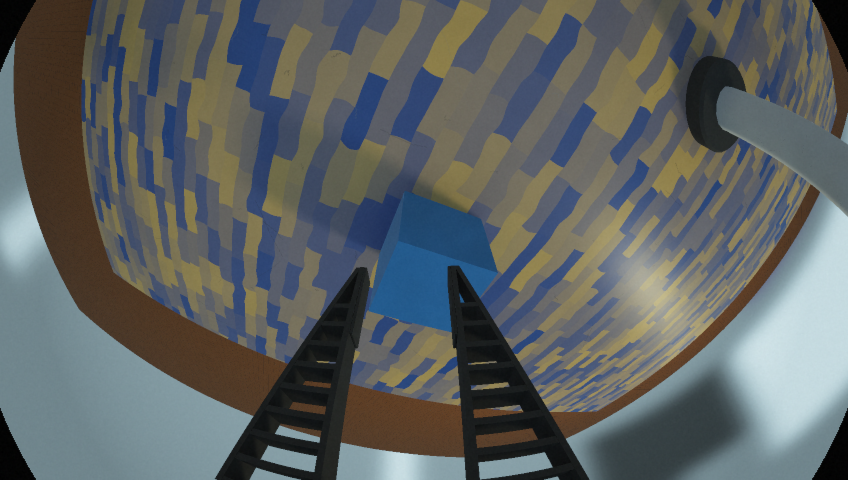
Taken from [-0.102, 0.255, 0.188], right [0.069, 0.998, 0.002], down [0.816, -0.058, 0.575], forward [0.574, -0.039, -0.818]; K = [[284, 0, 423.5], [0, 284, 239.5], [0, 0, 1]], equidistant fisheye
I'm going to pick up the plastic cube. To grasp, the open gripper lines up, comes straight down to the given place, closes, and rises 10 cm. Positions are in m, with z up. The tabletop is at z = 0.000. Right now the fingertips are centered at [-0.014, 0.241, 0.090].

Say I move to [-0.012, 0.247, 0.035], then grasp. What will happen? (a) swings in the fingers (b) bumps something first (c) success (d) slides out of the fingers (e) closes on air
d
